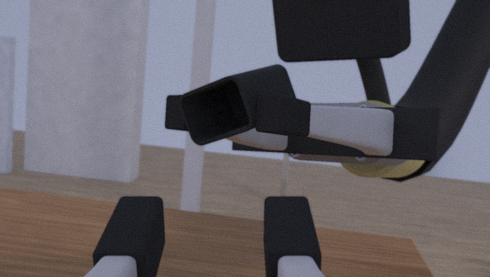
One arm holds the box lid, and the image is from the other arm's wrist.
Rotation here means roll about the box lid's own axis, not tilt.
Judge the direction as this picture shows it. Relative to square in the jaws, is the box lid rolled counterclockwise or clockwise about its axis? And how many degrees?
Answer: counterclockwise, 17°
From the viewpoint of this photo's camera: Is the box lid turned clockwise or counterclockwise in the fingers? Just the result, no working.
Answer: counterclockwise
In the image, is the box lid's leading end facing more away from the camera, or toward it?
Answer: toward
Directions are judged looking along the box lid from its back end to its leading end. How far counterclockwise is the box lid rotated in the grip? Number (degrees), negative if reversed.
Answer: -17
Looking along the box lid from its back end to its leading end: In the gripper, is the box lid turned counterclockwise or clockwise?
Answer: clockwise
